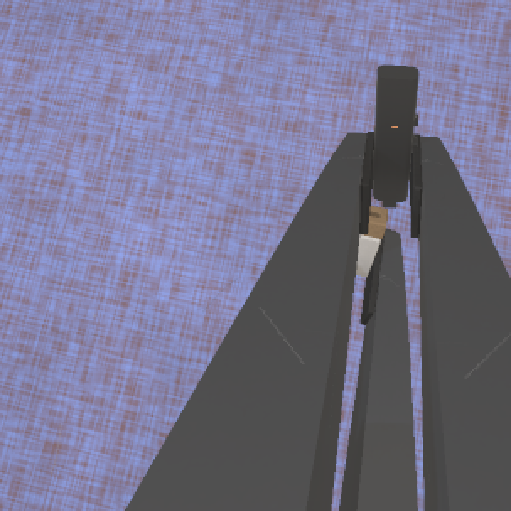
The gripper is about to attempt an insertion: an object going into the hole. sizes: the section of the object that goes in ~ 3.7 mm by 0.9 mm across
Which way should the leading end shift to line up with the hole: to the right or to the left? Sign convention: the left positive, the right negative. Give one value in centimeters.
+0.32
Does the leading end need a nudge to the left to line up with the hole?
yes
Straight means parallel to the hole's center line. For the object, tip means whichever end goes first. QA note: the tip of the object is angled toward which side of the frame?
Right
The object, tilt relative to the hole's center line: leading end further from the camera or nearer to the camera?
further
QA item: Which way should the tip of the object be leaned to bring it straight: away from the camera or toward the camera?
The tip should be leaned 4° toward the camera.
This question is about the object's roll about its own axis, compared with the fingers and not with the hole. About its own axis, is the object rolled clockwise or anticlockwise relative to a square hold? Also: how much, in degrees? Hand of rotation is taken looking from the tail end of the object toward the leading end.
Unclear from this view: somewhere between 23° clockwise and 10° anticlockwise. A closer look or another angle would help.
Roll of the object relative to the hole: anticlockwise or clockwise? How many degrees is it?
Unclear from this view: probably between 3° clockwise and 30° anticlockwise. A closer look or another angle would help.
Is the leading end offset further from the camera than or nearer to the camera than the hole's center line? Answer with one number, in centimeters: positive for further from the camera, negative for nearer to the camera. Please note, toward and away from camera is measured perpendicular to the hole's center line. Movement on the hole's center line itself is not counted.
+0.12
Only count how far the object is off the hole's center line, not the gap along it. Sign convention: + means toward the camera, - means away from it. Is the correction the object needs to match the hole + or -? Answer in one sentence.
The correction is +.
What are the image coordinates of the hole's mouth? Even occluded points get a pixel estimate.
[372, 213]
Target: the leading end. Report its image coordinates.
[389, 206]
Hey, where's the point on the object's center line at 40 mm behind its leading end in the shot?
[397, 80]
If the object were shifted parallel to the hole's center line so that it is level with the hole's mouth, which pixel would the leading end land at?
[386, 214]
